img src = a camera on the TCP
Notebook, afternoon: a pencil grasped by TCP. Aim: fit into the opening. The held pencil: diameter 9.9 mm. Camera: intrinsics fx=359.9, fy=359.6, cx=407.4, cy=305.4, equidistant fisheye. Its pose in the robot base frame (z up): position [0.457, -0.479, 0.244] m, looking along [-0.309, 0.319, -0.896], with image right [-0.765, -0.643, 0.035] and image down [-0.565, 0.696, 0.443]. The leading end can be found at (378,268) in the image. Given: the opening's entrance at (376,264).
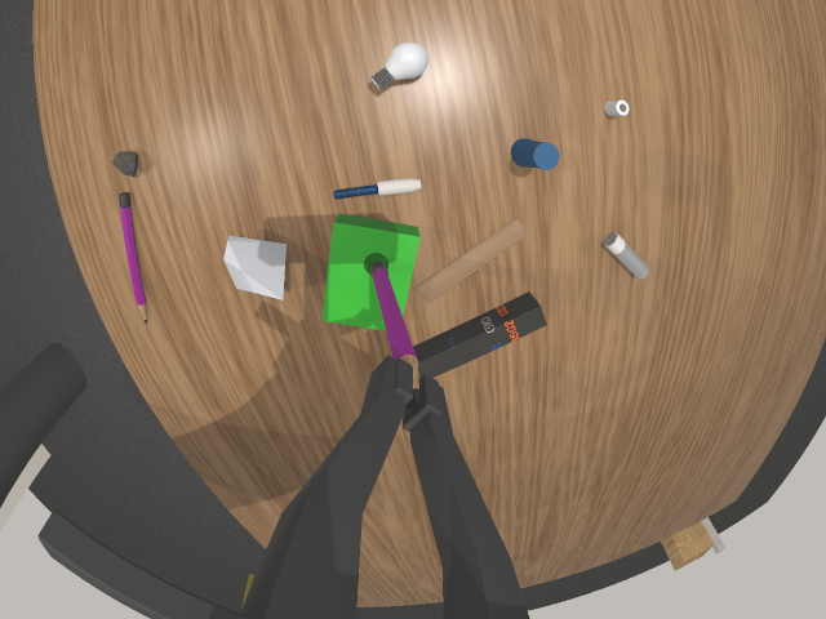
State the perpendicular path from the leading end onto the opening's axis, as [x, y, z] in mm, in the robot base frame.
[0.8, 1.8, 0.0]
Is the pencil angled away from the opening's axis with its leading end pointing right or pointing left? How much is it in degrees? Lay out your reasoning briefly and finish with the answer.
Leading end at (378,268)
50 mm back along its center line: (389,305)
If it were straight, that would be at (374,303)
The difference has a component of 15.2 px right
At about 2.01 px/mm, that's 15.2 / 2.01 = 7.6 mm
Its tail end leans asin(7.6 / 50) = 9° that way, so its leading end points left
Final answer: Left, 9 degrees
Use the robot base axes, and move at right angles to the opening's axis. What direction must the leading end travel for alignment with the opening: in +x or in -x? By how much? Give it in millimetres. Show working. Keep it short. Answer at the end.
Move right ≈ -1.6 mm, along [-0.85, -0.52, 0.00]
Move away from the camera ≈ 1.2 mm, along [-0.52, 0.85, 0.00]
x: -1.6 × -0.85 + 1.2 × -0.52 = 0.7 mm
Final answer: +x, 0.7 mm
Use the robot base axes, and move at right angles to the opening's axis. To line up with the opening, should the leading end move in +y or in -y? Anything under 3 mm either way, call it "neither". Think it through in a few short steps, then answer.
Move right ≈ -1.6 mm, along [-0.85, -0.52, 0.00]
Move away from the camera ≈ 1.2 mm, along [-0.52, 0.85, 0.00]
y: -1.6 × -0.52 + 1.2 × 0.85 = 1.9 mm
Final answer: neither
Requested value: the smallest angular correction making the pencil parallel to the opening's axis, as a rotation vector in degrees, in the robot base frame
[-4, 8, 0]
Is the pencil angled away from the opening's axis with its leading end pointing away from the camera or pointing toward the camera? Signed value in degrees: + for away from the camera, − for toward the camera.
0
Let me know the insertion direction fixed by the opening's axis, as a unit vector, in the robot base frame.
[0.00, 0.00, -1.00]
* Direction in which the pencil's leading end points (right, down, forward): [-0.18, -0.46, 0.87]
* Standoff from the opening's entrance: 8.7 mm
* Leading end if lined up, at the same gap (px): (375,269)
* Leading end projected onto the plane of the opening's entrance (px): (378,263)
